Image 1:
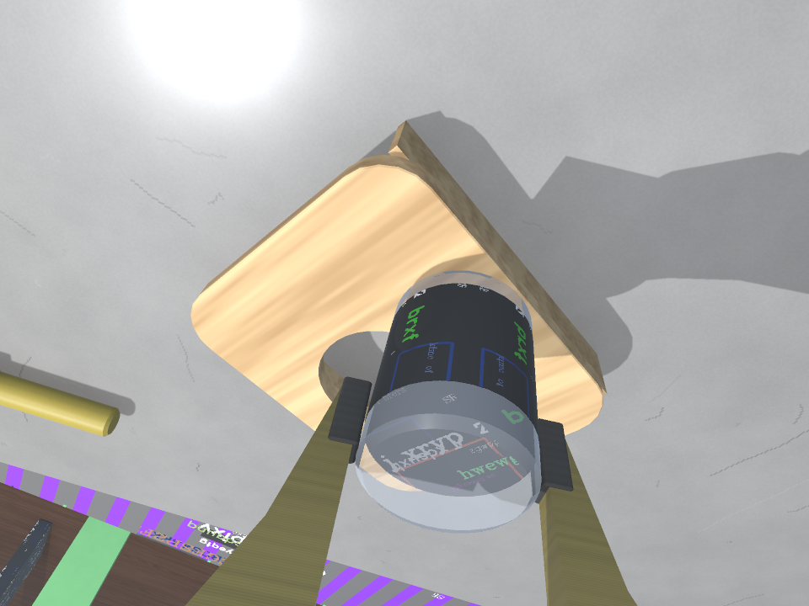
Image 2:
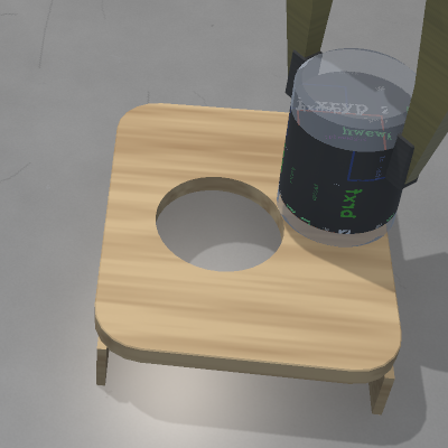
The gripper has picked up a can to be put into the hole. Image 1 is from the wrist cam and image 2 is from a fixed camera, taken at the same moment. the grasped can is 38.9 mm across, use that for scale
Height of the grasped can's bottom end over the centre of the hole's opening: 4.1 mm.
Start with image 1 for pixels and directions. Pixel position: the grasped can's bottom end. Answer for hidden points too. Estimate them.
[462, 323]

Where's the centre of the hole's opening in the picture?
[382, 381]

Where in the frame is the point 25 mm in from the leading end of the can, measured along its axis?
[455, 385]

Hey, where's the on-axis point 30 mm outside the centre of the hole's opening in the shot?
[367, 455]

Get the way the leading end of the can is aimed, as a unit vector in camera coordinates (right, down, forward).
[0.15, -0.59, 0.79]

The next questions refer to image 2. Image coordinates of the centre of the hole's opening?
[219, 222]

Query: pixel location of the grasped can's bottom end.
[334, 208]

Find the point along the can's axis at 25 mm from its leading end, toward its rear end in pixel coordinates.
[345, 153]

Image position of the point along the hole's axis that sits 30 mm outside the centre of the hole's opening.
[228, 158]

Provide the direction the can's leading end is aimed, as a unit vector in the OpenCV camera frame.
[0.04, 0.75, 0.66]

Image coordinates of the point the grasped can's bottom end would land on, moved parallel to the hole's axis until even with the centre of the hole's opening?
[332, 216]

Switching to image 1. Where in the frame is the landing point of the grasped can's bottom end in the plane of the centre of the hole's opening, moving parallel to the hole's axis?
[462, 315]

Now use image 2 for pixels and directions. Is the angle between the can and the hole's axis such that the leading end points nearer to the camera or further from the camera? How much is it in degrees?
1.3° nearer

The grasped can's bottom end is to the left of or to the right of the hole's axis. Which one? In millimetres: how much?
36.4 mm right

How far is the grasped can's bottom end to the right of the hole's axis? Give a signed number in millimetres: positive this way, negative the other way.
+36.4

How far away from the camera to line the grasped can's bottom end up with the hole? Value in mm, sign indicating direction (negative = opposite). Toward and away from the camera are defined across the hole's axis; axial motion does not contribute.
-13.1

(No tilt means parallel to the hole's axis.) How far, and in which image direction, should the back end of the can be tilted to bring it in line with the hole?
1.7° to the right

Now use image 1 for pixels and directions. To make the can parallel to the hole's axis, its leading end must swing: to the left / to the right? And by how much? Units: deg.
2.1° left

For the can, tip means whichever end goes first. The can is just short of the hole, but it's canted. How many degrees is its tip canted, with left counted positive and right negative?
-2.1°
